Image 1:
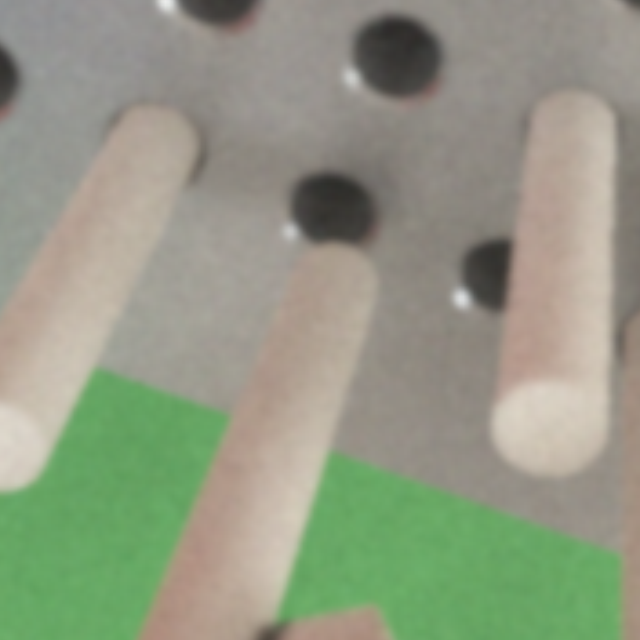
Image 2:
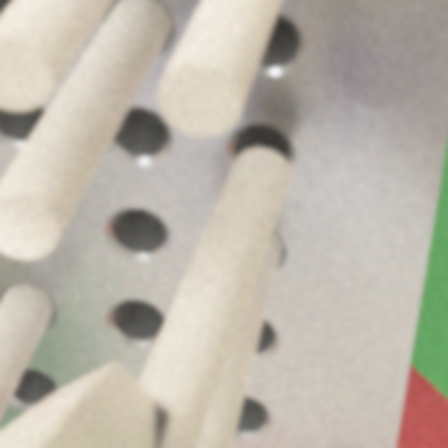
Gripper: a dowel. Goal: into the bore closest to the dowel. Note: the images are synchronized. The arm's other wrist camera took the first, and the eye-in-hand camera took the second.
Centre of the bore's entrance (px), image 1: [330, 215]
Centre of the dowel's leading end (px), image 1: [335, 282]
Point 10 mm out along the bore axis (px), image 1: [305, 294]
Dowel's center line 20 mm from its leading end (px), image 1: [272, 453]
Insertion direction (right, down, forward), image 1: [0.01, -0.47, 0.88]
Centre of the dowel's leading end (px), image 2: [262, 172]
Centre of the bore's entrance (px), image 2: [261, 152]
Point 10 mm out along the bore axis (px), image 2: [243, 209]
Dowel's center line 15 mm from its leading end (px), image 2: [222, 272]
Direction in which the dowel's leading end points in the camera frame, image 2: [0.10, -0.54, 0.84]
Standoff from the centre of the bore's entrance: 5.9 mm
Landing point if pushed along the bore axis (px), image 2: [272, 139]
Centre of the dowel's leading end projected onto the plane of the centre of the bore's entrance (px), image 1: [349, 237]
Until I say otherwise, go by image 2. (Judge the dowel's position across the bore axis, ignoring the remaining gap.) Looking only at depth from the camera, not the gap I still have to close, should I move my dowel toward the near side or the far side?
Toward the far side.
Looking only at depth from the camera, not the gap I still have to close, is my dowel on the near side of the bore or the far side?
It's on the near side.
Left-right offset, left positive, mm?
-0.7 mm
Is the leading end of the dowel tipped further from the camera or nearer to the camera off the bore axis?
Nearer
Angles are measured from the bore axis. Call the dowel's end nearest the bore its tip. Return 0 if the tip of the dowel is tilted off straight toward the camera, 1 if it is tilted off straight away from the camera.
0
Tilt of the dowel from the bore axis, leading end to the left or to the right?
Right
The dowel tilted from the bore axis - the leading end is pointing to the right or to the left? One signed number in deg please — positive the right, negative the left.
+3
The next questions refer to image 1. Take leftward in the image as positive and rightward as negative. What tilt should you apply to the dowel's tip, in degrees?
2°
